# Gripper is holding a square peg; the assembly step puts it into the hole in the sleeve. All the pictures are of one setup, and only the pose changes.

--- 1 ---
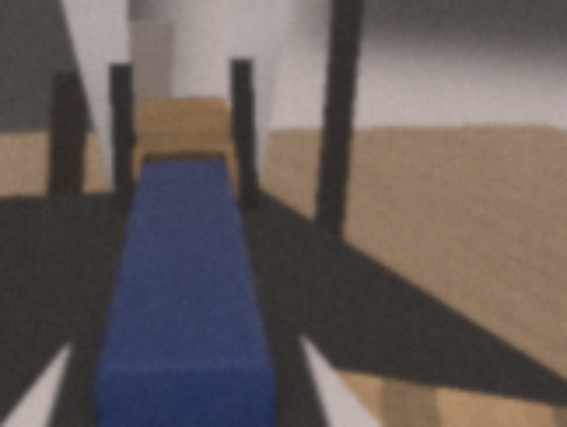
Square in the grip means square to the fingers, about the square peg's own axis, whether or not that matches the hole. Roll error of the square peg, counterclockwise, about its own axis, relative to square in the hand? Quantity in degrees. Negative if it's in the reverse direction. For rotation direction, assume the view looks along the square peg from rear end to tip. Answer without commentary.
0

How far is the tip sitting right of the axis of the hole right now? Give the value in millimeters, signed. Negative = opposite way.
0

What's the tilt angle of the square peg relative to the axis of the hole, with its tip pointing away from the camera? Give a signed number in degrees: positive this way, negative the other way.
0
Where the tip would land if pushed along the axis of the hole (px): [185, 193]

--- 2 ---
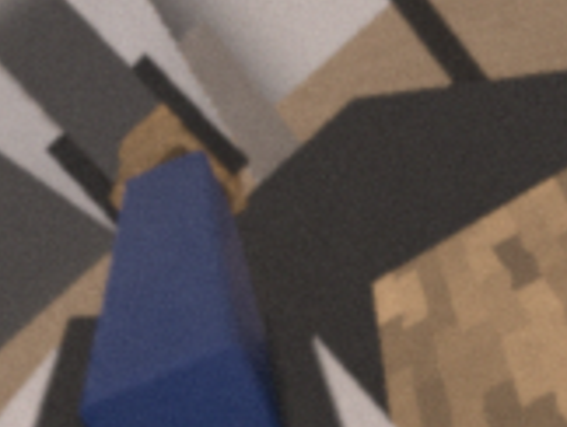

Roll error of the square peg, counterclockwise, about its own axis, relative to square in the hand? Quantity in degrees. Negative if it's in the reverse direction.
21

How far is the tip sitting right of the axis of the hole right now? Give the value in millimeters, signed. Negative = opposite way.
0

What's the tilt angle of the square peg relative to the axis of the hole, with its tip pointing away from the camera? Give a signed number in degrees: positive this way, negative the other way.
0
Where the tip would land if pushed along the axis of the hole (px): [180, 191]

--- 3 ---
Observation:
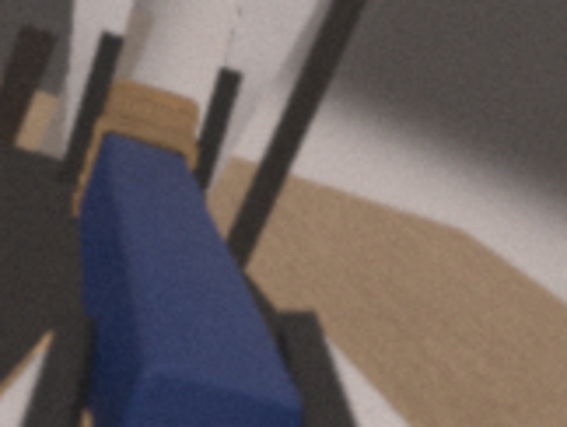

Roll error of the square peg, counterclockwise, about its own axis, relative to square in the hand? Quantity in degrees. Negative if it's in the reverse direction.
-23

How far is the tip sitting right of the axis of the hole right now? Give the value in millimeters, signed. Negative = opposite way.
0

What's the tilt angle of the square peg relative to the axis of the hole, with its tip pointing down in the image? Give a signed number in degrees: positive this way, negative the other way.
-4
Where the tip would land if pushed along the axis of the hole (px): [133, 181]

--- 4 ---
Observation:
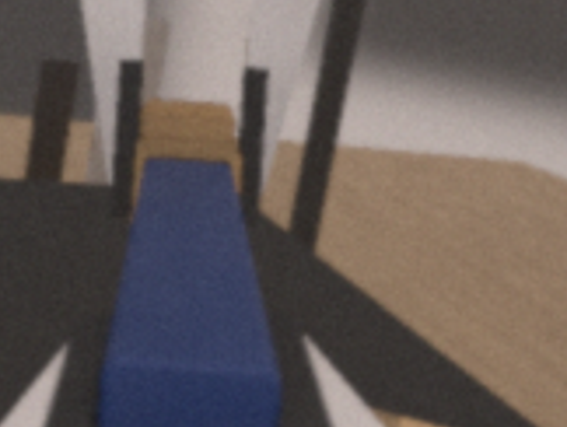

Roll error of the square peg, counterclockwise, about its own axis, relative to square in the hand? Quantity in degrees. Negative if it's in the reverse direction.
-6

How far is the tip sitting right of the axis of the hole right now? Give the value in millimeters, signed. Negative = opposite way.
0

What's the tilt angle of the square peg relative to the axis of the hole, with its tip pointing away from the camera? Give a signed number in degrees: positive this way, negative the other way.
0
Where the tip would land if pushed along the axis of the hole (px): [185, 201]

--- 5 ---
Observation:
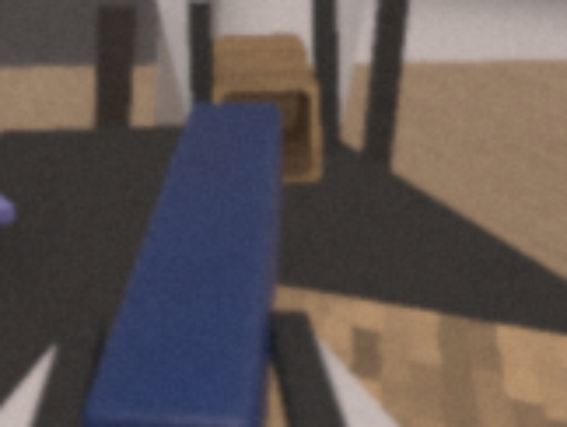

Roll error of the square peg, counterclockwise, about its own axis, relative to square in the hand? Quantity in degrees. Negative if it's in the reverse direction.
1

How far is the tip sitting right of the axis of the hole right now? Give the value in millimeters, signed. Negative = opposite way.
-7

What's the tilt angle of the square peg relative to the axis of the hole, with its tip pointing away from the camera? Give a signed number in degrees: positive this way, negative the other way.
-6
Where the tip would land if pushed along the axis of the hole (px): [235, 133]

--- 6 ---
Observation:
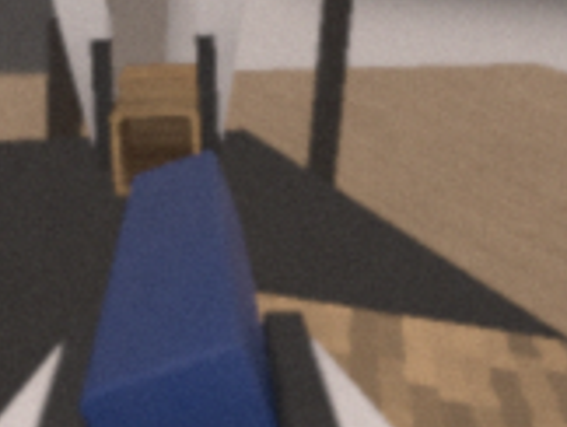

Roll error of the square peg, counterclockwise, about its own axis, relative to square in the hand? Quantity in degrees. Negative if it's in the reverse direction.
18

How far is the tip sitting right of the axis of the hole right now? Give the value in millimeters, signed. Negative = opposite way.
8

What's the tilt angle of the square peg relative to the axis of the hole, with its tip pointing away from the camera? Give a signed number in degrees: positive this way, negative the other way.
4
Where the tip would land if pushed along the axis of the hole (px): [185, 149]

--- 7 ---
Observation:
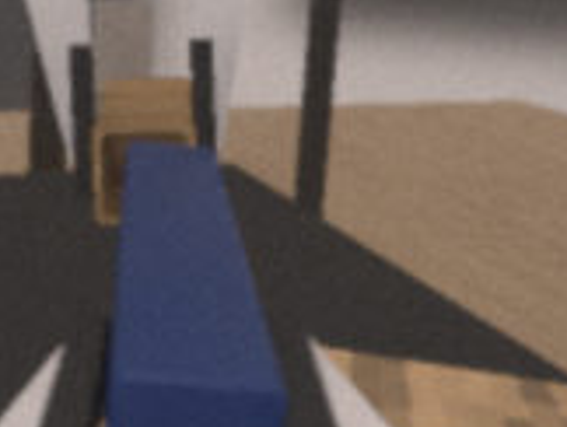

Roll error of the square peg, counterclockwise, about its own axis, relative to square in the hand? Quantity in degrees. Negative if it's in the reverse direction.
-9

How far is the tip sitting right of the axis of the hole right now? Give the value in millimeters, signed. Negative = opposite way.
5

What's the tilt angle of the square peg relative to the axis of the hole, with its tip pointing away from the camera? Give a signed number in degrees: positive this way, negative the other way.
-2
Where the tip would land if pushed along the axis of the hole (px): [167, 175]

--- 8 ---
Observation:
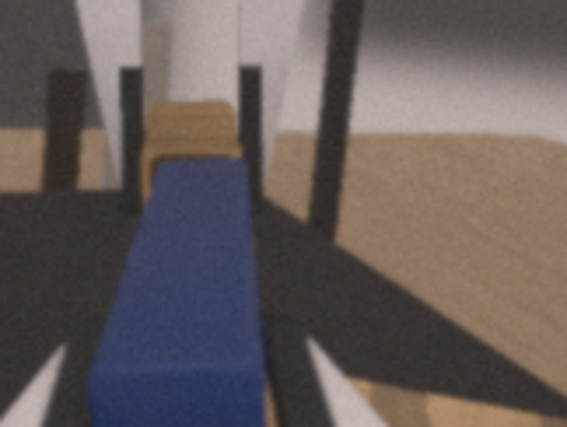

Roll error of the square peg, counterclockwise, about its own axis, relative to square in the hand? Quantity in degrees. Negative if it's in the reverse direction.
2

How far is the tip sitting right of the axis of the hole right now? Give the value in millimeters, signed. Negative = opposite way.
3

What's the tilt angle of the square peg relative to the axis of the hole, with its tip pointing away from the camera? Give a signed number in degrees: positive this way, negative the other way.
0
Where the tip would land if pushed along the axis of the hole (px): [203, 187]
